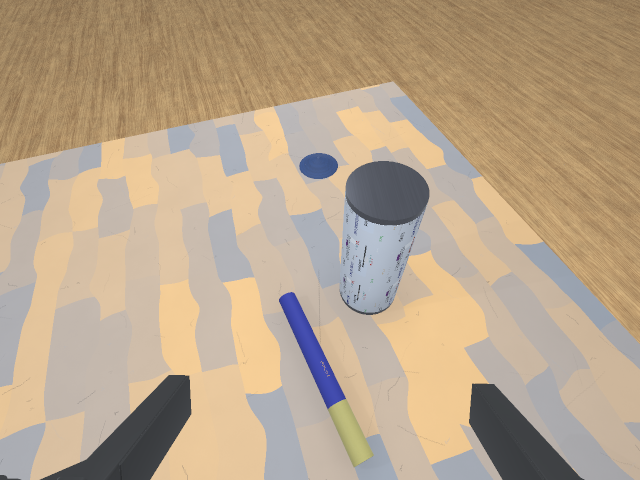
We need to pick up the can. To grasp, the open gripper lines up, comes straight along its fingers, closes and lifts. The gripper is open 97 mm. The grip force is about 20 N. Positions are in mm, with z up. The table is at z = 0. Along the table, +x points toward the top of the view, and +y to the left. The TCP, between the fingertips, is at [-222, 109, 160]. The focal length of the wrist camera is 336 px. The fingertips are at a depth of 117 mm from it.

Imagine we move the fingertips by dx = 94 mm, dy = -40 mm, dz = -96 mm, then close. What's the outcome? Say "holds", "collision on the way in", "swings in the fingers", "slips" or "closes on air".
closes on air

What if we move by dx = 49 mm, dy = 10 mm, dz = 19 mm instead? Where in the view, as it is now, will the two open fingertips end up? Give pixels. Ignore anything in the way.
[177, 250] and [426, 254]

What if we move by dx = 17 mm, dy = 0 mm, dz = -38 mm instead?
[225, 373] and [432, 379]

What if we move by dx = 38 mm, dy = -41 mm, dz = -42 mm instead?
[312, 332] and [502, 337]

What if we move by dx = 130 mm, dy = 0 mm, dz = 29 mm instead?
[230, 109] and [421, 109]

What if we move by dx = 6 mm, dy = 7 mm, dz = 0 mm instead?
[176, 375] and [446, 383]

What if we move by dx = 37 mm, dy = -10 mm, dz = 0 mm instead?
[235, 299] and [471, 303]
